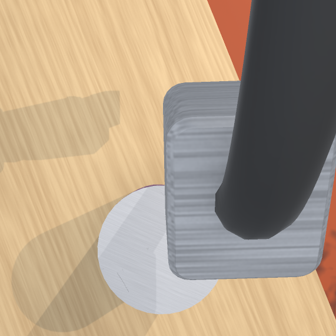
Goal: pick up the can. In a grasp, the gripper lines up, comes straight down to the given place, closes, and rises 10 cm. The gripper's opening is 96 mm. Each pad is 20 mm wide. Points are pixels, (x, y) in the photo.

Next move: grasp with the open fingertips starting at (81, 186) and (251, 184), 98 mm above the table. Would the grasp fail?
Yes
